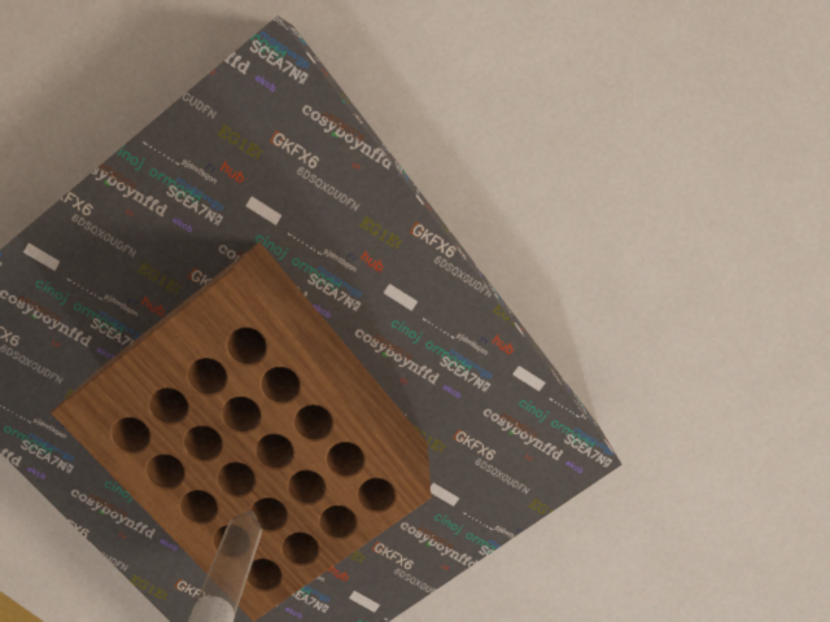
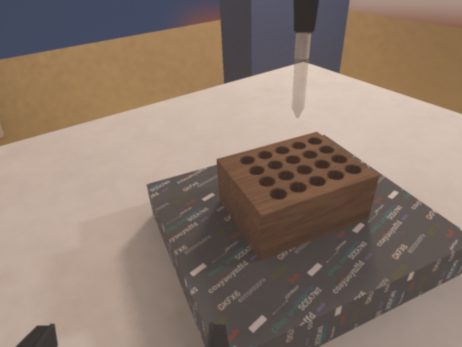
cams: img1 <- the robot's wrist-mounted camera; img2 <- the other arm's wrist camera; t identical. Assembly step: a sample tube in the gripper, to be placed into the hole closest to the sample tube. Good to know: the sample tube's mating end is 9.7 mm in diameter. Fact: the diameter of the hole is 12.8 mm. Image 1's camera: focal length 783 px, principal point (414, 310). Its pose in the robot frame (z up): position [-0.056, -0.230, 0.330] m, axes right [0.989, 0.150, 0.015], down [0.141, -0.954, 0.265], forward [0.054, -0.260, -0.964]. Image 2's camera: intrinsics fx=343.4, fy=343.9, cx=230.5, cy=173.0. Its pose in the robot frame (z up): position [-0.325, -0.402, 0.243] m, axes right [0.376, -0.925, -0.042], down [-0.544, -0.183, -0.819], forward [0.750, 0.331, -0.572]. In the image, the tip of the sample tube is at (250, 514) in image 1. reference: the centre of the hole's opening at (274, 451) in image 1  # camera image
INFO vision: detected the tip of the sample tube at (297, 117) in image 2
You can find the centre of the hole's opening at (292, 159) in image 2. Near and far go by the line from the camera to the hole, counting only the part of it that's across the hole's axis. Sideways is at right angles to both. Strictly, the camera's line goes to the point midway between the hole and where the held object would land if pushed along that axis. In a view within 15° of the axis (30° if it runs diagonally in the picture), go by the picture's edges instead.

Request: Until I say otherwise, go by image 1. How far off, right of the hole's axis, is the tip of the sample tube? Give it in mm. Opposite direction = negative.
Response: -0.3
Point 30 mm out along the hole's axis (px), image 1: (258, 494)
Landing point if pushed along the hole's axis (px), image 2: (294, 160)
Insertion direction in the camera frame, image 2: [0.04, 0.82, 0.57]
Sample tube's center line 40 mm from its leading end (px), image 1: (219, 599)
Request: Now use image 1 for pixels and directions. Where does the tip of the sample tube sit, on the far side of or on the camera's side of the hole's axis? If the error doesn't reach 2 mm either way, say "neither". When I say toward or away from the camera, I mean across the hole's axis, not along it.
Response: neither
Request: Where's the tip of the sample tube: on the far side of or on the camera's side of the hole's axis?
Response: Far side
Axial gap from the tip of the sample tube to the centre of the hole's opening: 39.1 mm
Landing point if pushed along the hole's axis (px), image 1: (271, 455)
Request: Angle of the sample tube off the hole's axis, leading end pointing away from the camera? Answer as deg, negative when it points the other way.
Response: 0
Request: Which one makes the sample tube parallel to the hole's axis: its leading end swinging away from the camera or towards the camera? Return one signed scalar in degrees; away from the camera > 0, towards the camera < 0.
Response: 0
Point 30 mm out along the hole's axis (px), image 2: (294, 127)
